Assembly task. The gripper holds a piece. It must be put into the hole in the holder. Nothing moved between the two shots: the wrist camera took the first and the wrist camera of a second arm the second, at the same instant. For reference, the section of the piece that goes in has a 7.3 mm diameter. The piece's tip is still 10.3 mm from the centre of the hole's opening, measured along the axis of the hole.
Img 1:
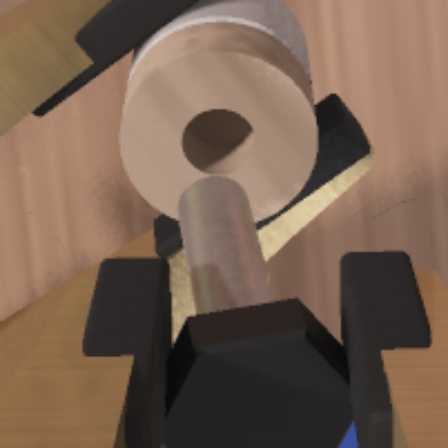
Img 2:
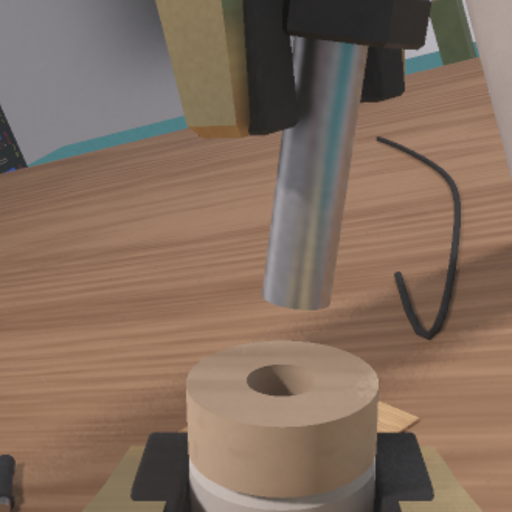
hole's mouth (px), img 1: (218,142)
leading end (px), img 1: (213,207)
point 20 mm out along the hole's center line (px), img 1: (216,238)
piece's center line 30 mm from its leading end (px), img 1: (257,404)
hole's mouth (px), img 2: (282,379)
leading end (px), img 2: (295,298)
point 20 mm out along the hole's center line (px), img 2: (282,205)
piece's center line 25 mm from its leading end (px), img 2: (329,56)
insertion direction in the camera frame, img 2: [0.00, 0.93, 0.36]
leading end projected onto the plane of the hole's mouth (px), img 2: (295,386)
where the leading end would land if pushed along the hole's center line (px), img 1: (214,160)
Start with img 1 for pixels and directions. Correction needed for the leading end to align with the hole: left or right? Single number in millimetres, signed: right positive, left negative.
0.4
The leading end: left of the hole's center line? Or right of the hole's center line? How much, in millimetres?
left, 0.4 mm
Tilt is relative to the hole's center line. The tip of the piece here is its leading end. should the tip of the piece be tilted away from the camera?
yes
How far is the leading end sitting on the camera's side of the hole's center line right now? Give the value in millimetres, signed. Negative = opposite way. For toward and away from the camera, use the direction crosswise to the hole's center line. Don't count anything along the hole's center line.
-2.1
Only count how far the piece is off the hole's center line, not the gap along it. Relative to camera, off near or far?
Far
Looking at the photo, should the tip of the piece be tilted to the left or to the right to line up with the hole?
To the right.
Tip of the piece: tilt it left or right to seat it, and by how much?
Right by 8°
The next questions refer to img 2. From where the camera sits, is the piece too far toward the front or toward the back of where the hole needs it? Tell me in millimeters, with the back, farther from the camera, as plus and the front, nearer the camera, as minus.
-1.6 mm
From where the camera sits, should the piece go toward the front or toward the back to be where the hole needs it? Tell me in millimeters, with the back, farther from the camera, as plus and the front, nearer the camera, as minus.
+1.6 mm
